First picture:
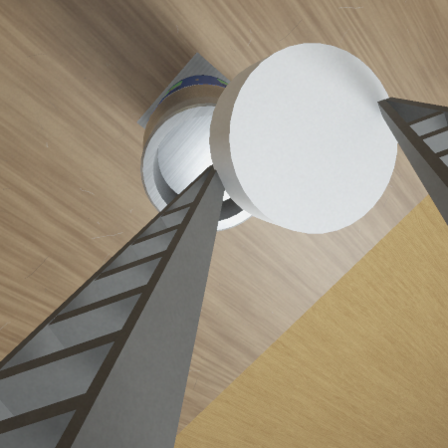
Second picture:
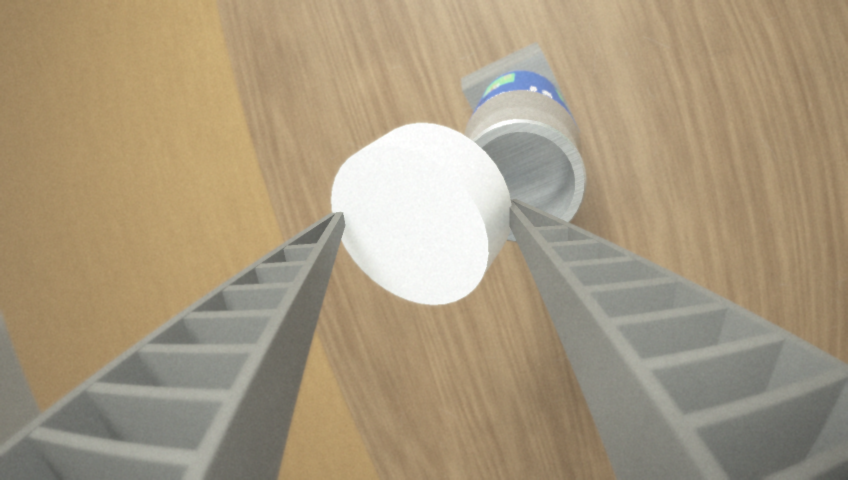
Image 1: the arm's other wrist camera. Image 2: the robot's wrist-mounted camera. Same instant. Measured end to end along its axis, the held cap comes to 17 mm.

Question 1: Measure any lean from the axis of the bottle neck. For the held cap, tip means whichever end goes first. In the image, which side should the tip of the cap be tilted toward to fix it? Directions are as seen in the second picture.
Left
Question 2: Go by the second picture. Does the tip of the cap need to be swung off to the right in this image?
No.
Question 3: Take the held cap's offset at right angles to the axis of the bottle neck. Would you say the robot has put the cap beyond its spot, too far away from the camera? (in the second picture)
Yes
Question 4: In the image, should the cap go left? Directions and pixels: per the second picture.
No
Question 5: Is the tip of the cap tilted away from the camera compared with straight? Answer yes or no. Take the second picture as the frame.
no
